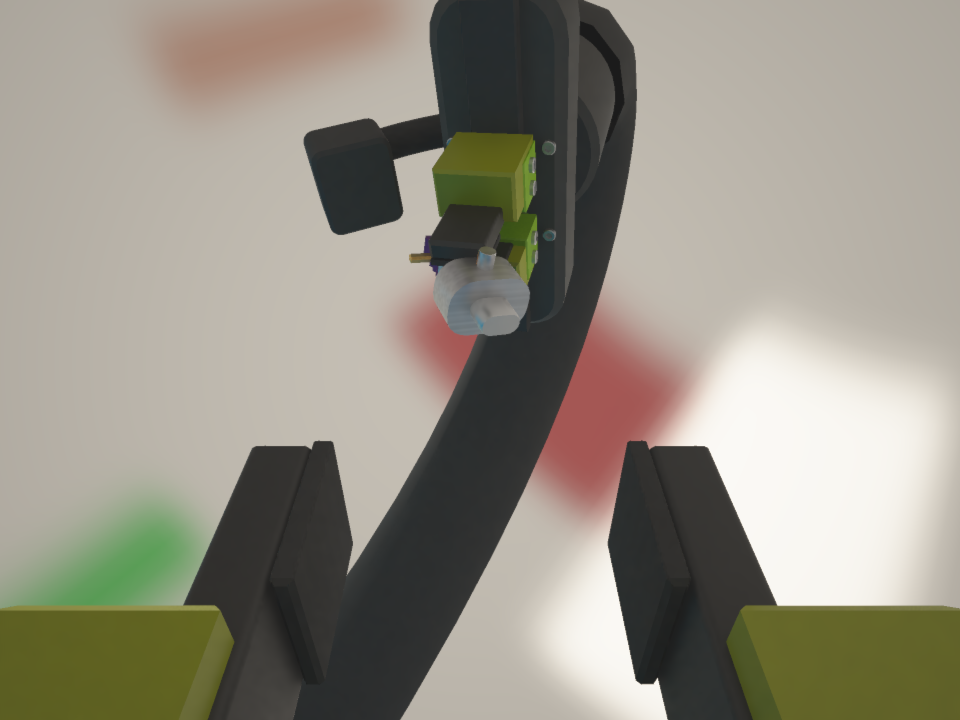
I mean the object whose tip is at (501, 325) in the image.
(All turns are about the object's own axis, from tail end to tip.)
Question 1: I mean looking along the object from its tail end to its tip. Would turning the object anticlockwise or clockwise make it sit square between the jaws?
Clockwise
